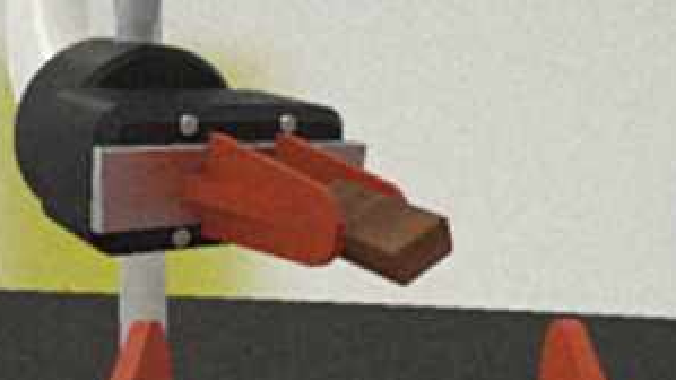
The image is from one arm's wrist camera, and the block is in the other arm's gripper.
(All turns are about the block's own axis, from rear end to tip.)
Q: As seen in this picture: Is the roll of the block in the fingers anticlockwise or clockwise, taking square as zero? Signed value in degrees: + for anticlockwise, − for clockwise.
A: 27
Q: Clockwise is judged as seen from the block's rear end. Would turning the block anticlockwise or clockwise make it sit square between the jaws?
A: Anticlockwise
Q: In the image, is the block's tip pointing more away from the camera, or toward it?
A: Toward
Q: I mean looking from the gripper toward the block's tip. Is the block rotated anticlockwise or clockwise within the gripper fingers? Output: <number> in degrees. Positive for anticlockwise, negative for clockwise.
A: -27
